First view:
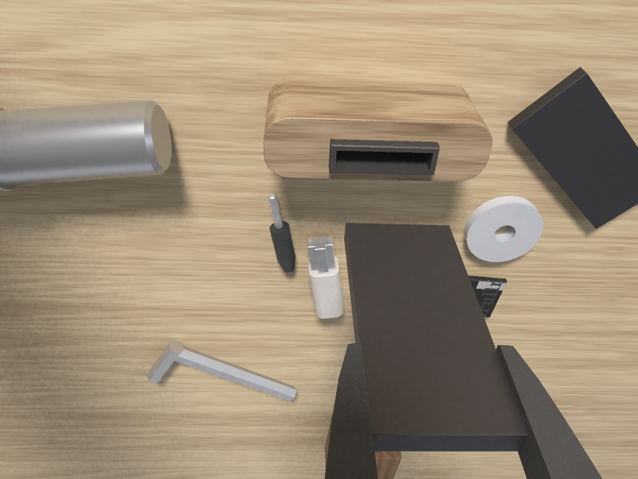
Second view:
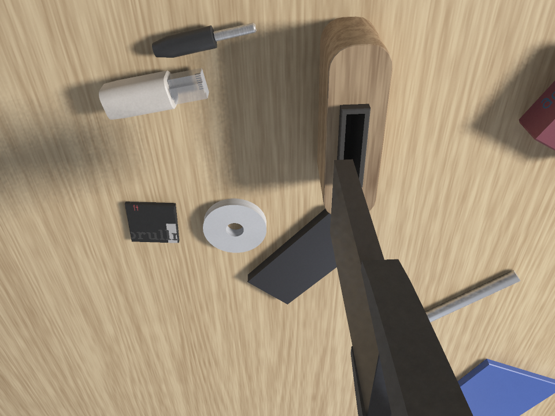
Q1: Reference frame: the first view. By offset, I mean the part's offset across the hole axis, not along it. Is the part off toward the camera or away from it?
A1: away
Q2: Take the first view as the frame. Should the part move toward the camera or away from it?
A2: toward
